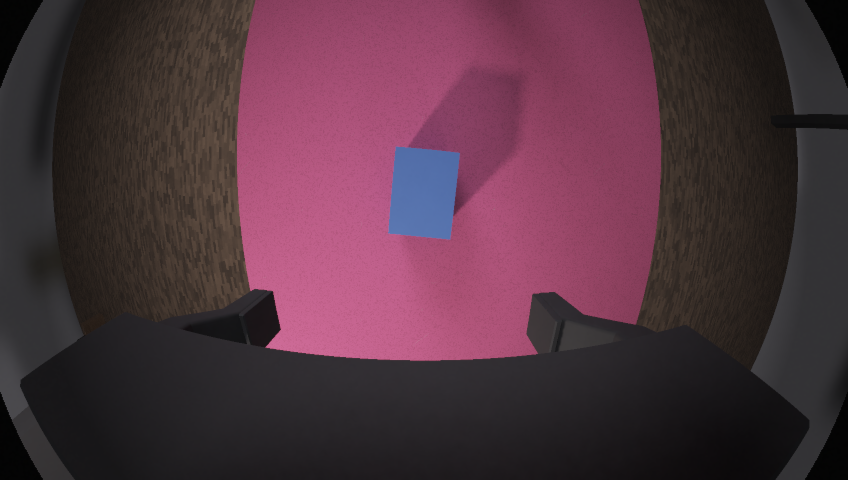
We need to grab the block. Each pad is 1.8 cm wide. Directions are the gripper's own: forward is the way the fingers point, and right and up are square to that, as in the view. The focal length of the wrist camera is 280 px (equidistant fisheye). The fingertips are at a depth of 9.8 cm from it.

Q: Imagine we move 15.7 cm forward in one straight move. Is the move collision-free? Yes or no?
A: Yes
